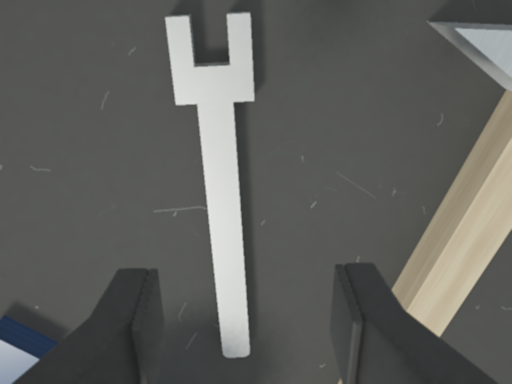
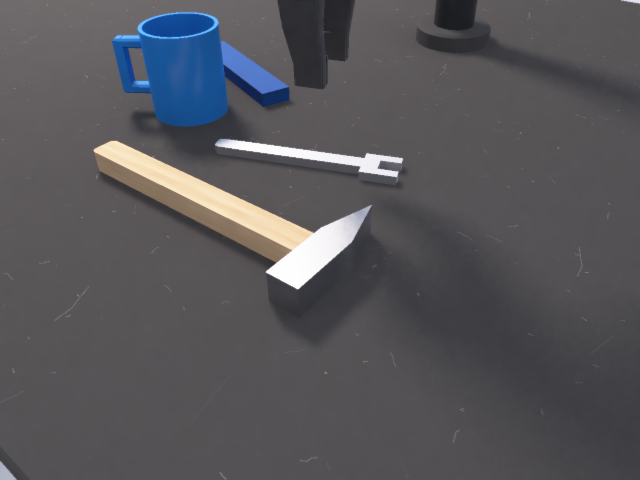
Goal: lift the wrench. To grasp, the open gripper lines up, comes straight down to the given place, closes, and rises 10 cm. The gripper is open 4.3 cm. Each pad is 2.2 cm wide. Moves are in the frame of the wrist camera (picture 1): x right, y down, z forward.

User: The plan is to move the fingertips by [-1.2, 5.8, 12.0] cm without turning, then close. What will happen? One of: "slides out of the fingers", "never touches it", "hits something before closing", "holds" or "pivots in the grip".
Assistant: holds

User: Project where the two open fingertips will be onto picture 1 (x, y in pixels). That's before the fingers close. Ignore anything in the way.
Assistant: [186, 357] and [269, 354]

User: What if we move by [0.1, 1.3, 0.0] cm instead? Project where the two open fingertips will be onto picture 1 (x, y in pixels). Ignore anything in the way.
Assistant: [164, 352] and [333, 348]

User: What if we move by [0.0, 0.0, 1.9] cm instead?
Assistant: [175, 287] and [321, 283]

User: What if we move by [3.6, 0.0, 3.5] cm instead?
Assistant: [294, 276] and [423, 273]

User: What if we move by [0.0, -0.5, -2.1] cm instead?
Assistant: [141, 304] and [348, 299]
